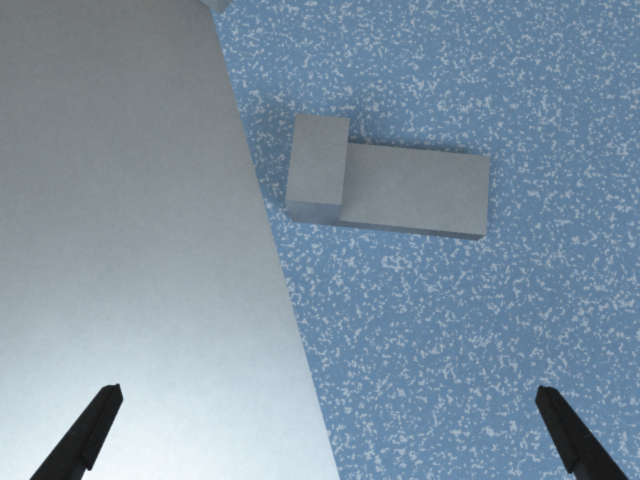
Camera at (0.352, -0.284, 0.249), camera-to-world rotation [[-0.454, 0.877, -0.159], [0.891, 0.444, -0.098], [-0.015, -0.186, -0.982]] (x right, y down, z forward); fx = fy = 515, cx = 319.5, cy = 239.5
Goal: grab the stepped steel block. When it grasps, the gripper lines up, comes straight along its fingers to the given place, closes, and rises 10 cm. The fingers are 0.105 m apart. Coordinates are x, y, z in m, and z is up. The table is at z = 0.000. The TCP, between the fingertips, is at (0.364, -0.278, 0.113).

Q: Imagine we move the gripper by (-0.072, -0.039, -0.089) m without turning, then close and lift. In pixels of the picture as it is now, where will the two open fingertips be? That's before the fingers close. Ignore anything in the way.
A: (208, 183) and (439, 183)

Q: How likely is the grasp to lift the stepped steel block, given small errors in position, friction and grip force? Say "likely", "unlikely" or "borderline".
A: likely

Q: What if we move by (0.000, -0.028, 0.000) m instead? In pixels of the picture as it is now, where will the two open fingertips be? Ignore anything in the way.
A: (28, 339) and (433, 340)

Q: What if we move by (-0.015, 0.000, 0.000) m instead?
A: (150, 339) and (558, 340)

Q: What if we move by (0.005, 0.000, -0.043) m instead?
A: (164, 392) and (478, 393)
